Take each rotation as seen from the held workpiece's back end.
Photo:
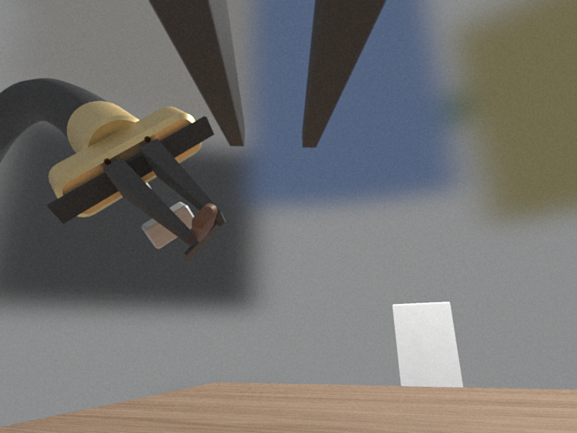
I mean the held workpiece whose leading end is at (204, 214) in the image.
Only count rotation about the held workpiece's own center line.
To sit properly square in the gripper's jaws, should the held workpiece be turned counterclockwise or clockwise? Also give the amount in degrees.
counterclockwise, 11 degrees
